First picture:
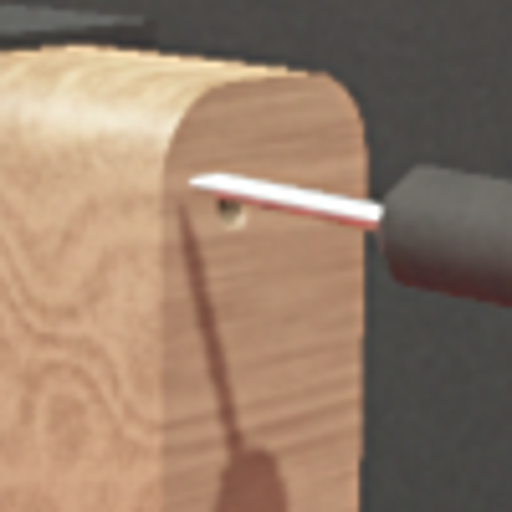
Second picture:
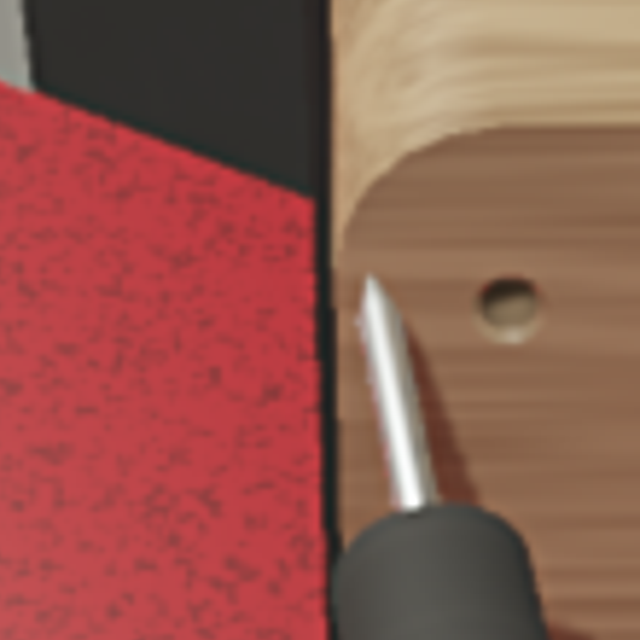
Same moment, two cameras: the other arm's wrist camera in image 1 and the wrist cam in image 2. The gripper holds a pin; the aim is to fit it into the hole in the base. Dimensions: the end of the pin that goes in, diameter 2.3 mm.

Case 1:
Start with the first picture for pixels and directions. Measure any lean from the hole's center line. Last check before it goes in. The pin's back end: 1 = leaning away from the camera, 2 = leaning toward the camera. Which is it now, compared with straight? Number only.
1
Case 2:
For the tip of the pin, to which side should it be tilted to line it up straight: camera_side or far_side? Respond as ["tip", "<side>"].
["tip", "far_side"]
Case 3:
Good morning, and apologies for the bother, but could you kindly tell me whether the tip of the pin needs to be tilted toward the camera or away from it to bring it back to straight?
Away
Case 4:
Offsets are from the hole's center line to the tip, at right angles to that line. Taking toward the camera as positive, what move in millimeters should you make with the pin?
-8.4 mm
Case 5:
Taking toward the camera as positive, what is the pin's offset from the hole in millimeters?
8.4 mm
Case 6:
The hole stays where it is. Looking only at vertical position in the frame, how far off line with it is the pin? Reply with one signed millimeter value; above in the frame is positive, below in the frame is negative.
+1.7 mm
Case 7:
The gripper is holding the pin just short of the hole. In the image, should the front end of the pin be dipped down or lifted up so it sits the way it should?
down
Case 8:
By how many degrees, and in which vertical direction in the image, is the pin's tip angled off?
2° up
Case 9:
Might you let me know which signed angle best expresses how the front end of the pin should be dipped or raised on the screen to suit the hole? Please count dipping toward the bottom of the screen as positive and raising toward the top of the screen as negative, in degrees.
+2°
